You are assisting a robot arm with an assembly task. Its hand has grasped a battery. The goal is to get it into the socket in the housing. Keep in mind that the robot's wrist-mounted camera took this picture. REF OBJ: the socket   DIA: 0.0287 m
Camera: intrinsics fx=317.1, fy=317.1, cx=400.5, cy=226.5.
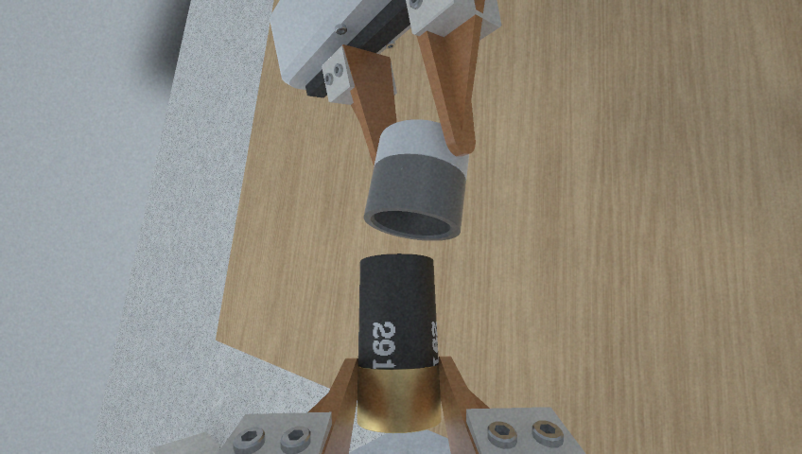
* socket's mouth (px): x=411, y=226
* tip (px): x=396, y=260
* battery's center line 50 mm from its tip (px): x=399, y=420
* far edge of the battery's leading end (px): x=396, y=267
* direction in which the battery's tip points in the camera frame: [-0.02, -0.95, 0.30]
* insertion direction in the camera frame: [0.16, -0.94, 0.29]
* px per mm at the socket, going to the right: 2.7
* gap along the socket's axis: 14 mm
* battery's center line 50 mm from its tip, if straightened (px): x=370, y=418
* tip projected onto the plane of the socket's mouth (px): x=403, y=223
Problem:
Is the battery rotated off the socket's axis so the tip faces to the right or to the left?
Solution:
left
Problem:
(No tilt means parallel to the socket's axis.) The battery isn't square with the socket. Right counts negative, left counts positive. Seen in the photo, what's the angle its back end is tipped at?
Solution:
-10°
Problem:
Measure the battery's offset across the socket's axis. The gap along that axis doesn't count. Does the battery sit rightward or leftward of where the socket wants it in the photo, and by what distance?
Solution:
Leftward, 3 mm
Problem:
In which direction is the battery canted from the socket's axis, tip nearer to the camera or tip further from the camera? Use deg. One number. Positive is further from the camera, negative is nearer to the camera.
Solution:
0
